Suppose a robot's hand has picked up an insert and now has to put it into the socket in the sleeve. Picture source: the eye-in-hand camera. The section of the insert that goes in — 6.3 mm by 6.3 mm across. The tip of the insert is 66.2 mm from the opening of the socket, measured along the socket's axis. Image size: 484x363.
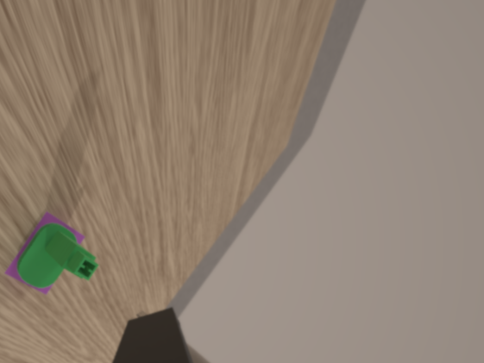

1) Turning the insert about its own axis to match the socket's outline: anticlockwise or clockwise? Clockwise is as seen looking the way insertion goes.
anticlockwise
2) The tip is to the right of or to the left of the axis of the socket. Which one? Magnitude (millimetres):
left, 6 mm
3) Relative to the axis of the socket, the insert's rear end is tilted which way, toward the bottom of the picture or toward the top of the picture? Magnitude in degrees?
Unclear from this view: probably between 36 degrees up and 3 degrees down. I'd look again from closer, or from another side.
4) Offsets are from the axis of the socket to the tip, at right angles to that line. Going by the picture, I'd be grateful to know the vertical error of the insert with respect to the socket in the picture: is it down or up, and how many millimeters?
Up, 4 mm
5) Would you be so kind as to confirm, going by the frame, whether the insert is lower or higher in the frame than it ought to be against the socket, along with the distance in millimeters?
Higher, 4 mm
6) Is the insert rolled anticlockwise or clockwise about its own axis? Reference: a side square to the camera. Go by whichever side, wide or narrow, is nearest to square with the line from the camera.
clockwise
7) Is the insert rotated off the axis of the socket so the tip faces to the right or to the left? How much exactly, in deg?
Can't tell exactly from this view: probably between 15 degrees left and 25 degrees right. A closer look or another angle would help.
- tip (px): [137, 320]
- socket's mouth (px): [86, 268]
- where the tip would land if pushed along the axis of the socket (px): [74, 263]
